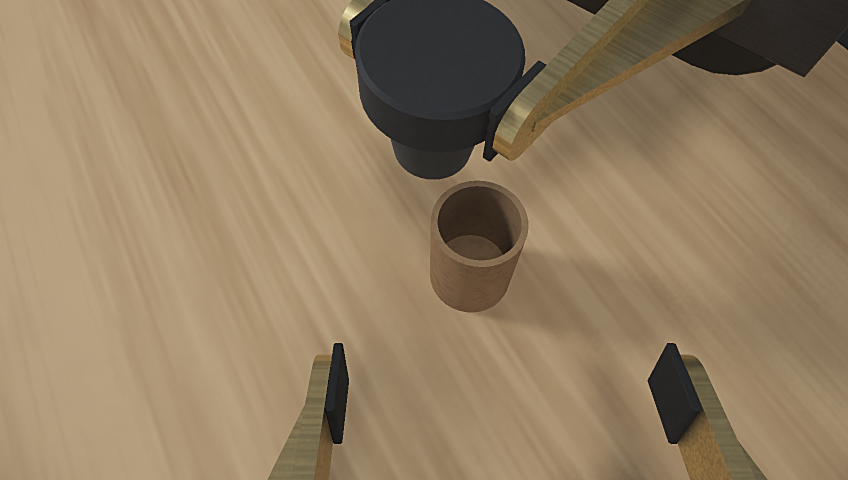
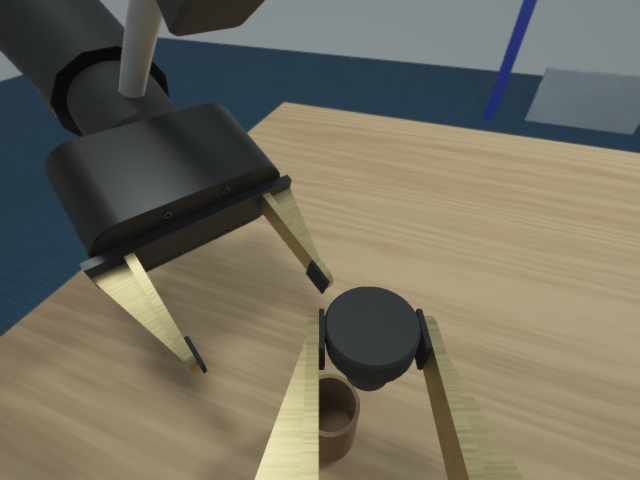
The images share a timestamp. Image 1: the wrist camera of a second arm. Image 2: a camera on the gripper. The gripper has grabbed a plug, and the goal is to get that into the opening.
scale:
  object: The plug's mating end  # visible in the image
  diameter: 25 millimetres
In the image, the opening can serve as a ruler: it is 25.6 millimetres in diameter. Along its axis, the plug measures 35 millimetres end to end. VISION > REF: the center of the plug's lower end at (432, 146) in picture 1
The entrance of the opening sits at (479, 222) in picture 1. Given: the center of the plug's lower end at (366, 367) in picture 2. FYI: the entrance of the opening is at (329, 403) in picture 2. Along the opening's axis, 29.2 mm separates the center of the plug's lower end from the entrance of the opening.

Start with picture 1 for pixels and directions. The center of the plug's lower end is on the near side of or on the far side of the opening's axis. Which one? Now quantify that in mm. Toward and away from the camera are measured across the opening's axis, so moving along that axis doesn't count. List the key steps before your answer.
Picture 1: lower end at (432, 146), opening at (479, 222)
Picture 2: lower end at (366, 367), opening at (329, 403)
Let g be the gap along the axis, d the offset away from picture 1's camera, and s the offset to the right in picture 1
s ≈ -15.3 mm
In picture 1 it looks 17.3 mm out along the axis: 0.48 g + 0.88 d + 0.09 s = 17.3
In picture 2 it looks 15.1 mm out along the axis: 0.36 g - 0.74 d - 0.57 s = 15.1
Solving: g = 28.9 mm, d = 5.4 mm
Final answer: far side, 5.4 mm
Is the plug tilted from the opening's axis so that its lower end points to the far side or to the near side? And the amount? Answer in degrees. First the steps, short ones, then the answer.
If it were straight, the plug would be seen about 36° from end-on
It's seen about 34° from end-on
Its rear end leans 36 - 34 = 2° to the near side, so its lower end points to the far side
Final answer: far side, 2 degrees
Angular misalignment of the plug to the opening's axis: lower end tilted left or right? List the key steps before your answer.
Lower end at (432, 146)
30 mm back along its center line: (439, 65)
If it were straight, that would be at (433, 62)
The difference has a component of 5.8 px right
At about 4.69 px/mm, that's 5.8 / 4.69 = 1.2 mm
Its rear end leans asin(1.2 / 30) = 2° that way, so its lower end points left
Final answer: left
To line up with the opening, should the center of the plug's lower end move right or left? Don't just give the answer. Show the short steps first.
Lower end at (432, 146), opening at (479, 222)
Gap along the axis ≈ 29.2 mm
Pushed straight in, it lands at (431, 201)
Its miss has a component of 49.9 px left
Scale that way ≈ 3.26 px/mm
Offset = 49.9 / 3.26 = 15.3 mm
Final answer: right
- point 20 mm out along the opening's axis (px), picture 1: (486, 187)
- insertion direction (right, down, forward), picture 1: [0.01, 0.45, 0.89]
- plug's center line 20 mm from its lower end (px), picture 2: (369, 344)
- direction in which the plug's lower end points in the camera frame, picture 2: [0.05, 0.73, 0.68]
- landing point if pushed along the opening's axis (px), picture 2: (361, 395)
